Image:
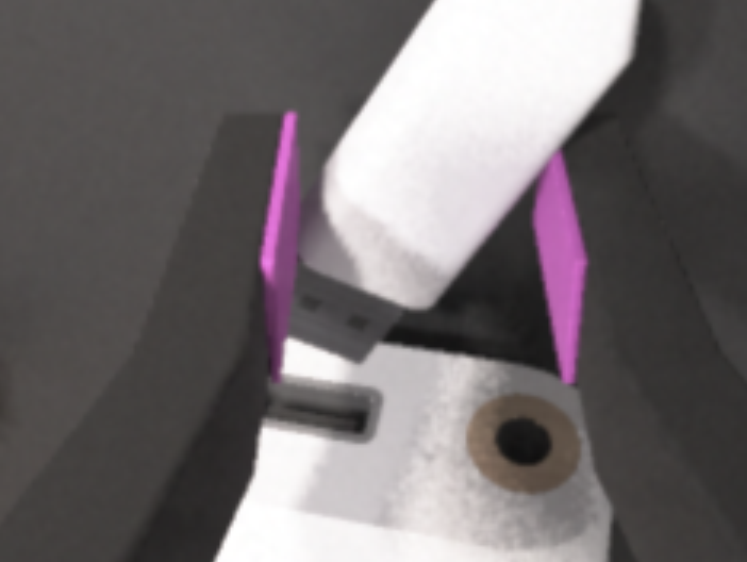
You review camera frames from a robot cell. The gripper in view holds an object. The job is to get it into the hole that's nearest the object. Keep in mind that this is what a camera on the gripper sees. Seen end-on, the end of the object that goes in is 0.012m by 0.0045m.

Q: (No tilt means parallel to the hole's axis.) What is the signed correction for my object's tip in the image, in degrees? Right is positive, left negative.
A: 27.5°
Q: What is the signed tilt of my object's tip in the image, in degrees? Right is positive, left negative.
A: -27.5°
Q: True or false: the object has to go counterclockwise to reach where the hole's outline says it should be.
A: False.
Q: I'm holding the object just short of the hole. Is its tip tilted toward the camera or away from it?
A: Away from the camera.
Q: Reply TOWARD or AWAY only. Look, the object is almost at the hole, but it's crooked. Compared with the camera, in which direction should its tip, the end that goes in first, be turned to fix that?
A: TOWARD
